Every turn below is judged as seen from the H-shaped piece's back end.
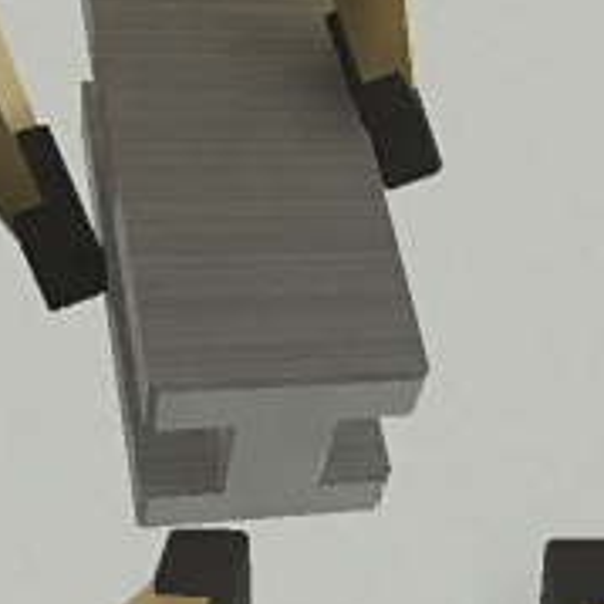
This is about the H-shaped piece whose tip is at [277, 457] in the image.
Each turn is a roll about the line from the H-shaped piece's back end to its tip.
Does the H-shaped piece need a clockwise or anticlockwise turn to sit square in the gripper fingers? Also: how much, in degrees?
28.5° clockwise

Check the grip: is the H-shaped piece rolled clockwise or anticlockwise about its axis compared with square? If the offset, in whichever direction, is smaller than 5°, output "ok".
Anticlockwise
